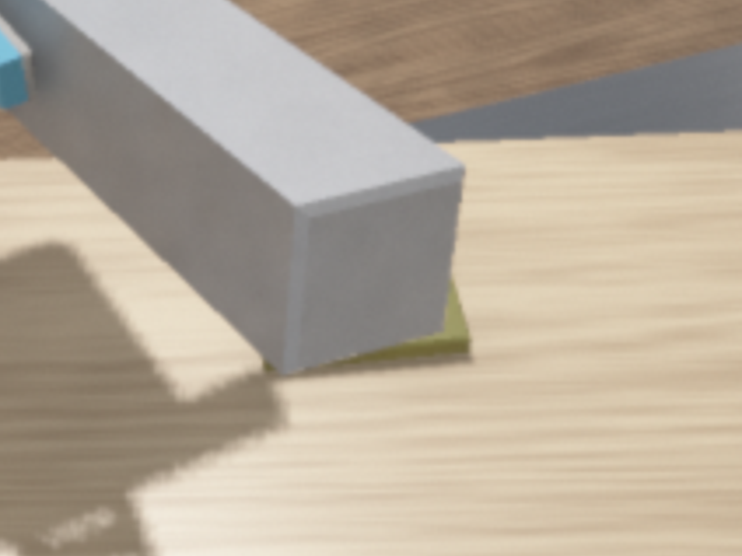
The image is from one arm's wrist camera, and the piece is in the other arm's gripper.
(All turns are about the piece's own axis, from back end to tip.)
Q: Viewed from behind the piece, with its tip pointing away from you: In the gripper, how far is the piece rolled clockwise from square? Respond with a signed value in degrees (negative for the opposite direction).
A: -10
